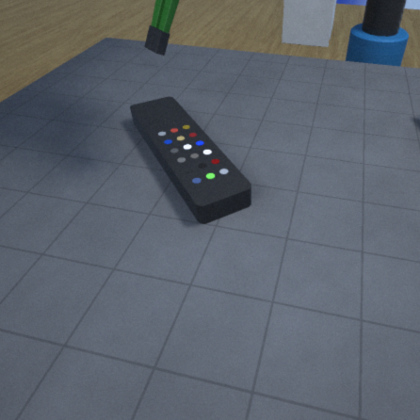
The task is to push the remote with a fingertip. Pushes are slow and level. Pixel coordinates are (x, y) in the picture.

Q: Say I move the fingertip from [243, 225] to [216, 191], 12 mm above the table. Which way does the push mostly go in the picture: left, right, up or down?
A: up

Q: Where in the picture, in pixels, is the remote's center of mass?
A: [183, 149]

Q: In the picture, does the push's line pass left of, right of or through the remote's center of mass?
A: Through it

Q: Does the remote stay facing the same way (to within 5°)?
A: Yes
